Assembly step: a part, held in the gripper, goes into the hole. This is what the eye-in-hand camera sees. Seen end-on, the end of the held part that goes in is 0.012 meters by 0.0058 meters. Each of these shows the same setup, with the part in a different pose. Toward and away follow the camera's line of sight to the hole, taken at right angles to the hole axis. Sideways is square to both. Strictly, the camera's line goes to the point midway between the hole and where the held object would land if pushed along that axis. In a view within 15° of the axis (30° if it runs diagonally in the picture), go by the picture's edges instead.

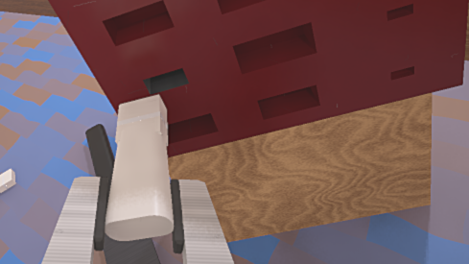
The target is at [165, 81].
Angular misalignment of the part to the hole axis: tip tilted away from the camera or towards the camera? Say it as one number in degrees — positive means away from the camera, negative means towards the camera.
-1.5
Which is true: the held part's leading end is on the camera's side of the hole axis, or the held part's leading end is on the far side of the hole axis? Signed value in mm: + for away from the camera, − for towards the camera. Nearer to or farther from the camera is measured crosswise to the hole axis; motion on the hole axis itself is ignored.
-0.5
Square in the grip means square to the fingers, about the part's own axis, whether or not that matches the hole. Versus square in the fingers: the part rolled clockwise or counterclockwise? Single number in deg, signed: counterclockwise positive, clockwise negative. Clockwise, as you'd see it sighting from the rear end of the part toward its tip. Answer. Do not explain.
22.9
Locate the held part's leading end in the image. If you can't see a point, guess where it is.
[142, 106]
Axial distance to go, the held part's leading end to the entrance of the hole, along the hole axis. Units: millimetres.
10.5 mm

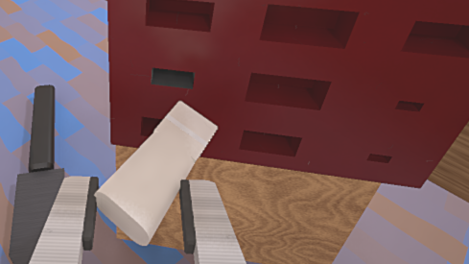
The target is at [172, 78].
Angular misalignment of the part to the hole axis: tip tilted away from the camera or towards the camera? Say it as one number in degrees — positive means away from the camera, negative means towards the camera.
0.8
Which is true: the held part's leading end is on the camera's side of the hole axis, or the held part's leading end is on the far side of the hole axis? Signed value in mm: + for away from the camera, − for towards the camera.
2.6
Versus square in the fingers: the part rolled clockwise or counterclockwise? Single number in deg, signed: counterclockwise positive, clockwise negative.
-13.2
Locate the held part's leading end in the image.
[195, 119]
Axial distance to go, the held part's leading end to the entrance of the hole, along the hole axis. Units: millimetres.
13.1 mm

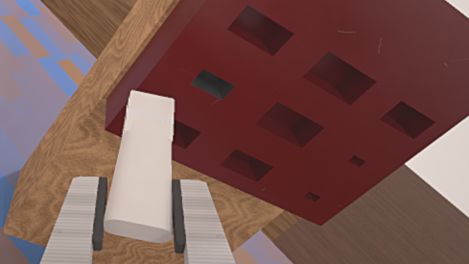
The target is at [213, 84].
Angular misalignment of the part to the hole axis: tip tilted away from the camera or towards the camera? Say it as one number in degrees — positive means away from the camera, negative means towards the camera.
-9.9
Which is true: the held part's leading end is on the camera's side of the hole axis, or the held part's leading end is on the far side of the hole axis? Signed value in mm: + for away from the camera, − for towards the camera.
-9.2
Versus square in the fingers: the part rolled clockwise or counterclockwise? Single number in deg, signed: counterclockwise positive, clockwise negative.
-9.0
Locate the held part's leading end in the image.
[150, 100]
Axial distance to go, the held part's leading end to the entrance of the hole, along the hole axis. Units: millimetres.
12.3 mm

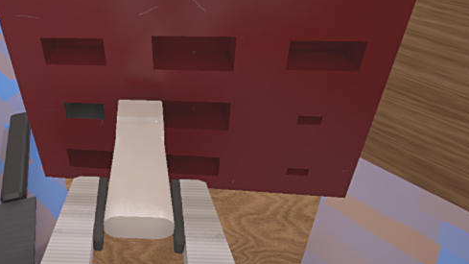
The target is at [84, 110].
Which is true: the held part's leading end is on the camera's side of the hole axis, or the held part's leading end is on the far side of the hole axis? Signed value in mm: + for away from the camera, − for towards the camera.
-11.8
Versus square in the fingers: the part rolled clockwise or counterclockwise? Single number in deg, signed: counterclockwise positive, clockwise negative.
0.0
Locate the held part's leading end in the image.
[140, 107]
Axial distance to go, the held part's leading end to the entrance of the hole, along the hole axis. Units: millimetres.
4.8 mm

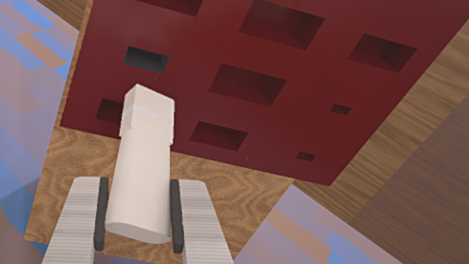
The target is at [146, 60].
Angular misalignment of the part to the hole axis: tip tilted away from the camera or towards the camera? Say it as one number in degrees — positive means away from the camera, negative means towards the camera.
-16.2
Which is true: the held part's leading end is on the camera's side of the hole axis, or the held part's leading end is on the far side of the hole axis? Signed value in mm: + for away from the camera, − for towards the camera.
3.5
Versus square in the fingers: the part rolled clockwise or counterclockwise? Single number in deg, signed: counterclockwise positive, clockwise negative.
-29.6
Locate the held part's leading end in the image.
[149, 96]
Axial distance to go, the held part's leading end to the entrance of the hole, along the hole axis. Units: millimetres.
12.6 mm

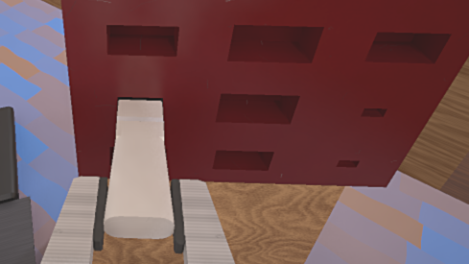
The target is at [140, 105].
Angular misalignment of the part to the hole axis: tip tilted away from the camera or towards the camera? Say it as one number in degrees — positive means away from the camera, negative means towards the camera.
0.0
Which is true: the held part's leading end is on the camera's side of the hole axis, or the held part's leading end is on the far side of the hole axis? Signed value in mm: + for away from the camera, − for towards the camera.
0.0
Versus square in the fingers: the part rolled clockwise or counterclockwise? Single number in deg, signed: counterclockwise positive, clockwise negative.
0.0
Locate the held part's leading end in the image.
[140, 107]
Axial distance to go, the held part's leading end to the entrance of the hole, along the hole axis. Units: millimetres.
0.6 mm

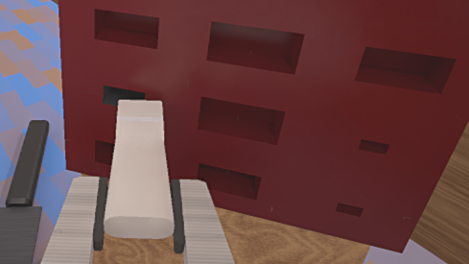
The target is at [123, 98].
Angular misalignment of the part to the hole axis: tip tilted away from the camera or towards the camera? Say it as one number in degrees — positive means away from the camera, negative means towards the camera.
-3.7
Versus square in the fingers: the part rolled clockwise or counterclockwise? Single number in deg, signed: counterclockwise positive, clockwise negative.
0.0
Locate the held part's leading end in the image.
[140, 107]
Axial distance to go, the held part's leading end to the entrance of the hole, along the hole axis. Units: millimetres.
3.0 mm
